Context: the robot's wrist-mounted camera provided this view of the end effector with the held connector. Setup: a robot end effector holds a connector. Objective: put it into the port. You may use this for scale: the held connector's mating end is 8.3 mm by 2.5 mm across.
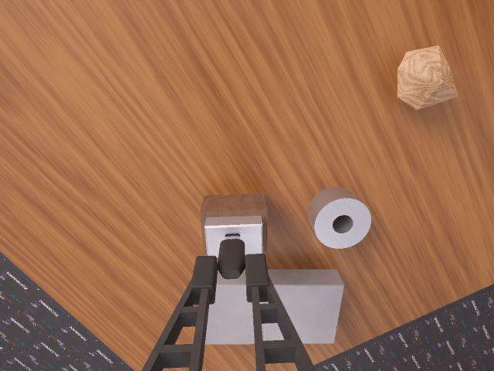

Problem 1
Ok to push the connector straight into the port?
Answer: Yes. It's lined up and straight, so slide it straight in.

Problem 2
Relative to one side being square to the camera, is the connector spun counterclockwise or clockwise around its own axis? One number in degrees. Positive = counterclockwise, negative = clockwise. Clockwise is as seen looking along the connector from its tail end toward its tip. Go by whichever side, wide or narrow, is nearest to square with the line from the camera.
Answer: +5

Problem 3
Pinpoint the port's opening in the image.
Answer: (232, 236)

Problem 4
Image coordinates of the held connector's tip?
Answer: (232, 237)

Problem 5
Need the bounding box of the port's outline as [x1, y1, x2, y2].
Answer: [224, 233, 240, 238]

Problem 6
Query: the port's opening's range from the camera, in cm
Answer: 16.4 cm

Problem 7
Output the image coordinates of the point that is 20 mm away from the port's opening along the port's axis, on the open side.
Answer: (231, 256)

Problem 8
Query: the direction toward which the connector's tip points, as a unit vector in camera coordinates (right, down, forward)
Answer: [-0.02, -0.36, 0.93]

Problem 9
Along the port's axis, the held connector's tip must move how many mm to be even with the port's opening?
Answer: 1.8 mm

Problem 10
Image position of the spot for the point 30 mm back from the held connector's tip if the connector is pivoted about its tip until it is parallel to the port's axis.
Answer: (231, 271)

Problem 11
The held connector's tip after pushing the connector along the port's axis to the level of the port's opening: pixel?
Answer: (232, 236)
